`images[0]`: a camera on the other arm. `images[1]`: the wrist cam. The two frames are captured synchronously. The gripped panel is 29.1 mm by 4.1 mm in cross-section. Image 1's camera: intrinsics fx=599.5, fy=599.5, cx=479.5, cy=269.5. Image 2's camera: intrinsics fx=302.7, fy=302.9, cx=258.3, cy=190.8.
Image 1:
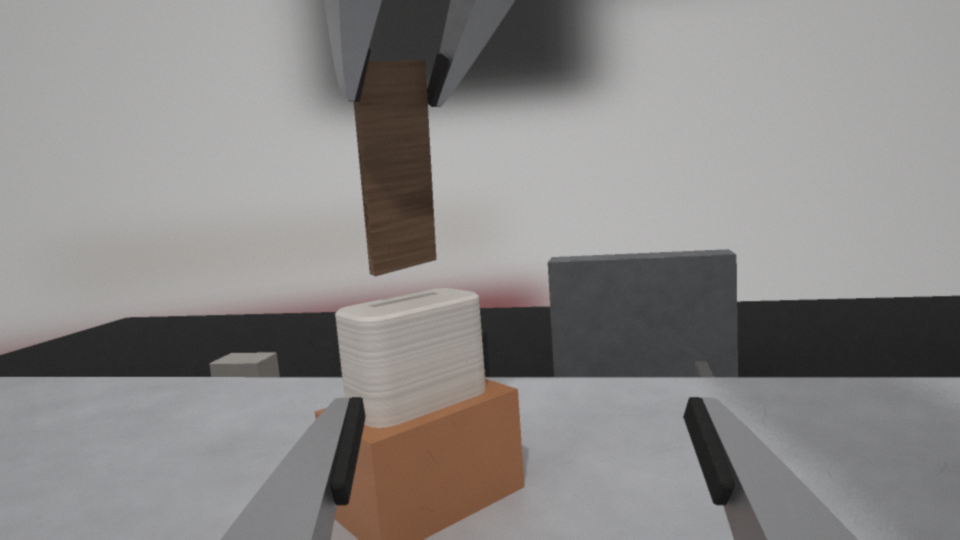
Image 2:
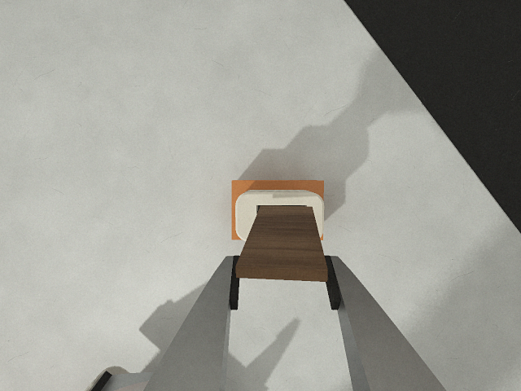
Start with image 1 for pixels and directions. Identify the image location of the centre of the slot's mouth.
(404, 299)
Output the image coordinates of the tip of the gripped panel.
(404, 267)
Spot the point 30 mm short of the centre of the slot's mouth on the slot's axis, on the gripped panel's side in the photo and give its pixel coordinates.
(397, 224)
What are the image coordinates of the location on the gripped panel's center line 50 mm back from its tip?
(394, 139)
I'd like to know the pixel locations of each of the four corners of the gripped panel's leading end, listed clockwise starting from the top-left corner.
(369, 274), (430, 258), (436, 260), (375, 276)
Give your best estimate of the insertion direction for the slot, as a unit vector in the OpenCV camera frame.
[0.07, 0.99, 0.14]
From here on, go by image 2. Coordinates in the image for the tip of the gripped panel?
(286, 209)
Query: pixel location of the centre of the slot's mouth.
(281, 209)
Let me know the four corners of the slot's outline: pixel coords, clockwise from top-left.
(256, 205), (306, 205), (306, 214), (256, 214)
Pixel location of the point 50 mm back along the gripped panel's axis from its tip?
(283, 241)
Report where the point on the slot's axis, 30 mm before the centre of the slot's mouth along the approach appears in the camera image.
(284, 215)
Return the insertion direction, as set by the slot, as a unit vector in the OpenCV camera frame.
[0.03, -0.04, 1.00]
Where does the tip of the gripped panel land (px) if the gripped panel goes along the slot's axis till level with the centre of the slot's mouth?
(284, 207)
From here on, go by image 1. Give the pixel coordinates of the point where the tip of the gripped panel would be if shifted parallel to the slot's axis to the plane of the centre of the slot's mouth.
(407, 298)
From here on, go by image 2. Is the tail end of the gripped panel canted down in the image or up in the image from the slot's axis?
Down
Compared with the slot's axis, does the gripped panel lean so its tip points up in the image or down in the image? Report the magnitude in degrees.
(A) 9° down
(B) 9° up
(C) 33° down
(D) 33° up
B
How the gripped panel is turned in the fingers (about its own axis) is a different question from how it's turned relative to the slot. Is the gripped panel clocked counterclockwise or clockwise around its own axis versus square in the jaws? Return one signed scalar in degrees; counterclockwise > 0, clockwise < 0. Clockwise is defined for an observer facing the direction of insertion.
+1
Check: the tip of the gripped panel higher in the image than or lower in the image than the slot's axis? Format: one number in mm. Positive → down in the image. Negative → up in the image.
-2
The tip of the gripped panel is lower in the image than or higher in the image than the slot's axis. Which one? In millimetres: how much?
Higher, 2 mm
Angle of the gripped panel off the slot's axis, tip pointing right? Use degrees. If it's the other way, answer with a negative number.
+5
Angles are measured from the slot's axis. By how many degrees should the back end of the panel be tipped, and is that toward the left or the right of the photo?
5°, toward the right.
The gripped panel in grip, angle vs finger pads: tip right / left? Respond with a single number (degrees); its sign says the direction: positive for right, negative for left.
+6
